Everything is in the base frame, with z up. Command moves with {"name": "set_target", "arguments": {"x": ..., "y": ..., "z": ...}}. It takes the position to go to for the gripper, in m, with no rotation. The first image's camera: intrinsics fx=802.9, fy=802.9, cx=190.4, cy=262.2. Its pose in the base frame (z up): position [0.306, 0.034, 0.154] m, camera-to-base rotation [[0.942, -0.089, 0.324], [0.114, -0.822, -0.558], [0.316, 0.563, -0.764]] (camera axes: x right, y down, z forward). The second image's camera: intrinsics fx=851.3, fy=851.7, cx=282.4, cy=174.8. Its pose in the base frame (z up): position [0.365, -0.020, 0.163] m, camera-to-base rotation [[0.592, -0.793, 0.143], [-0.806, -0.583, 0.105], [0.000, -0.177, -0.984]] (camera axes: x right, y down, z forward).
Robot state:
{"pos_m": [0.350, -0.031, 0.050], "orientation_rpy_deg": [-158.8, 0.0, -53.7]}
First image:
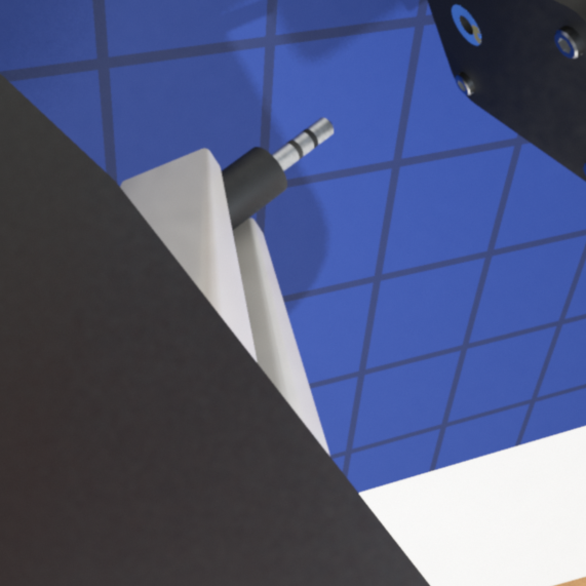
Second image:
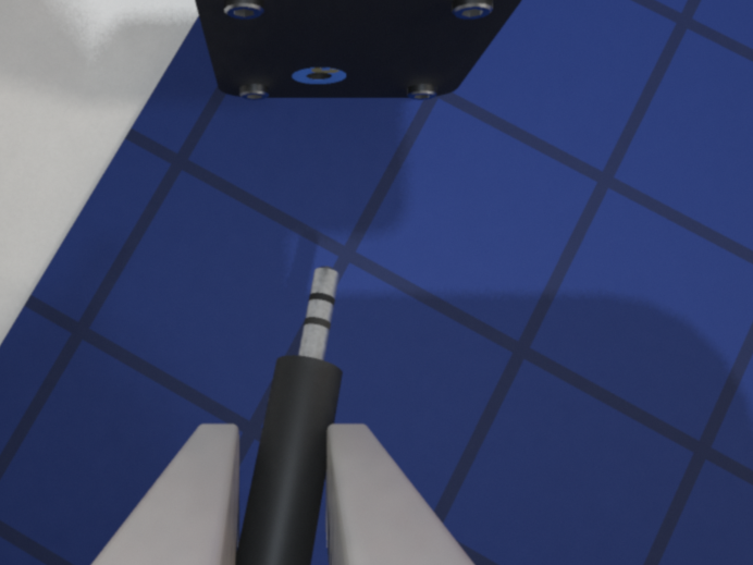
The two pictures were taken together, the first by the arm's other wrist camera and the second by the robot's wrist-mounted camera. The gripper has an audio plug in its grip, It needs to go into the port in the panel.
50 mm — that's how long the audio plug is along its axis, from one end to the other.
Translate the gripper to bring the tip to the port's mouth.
{"name": "set_target", "arguments": {"x": 0.372, "y": -0.014, "z": 0.050}}
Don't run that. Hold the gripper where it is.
{"name": "set_target", "arguments": {"x": 0.350, "y": -0.031, "z": 0.050}}
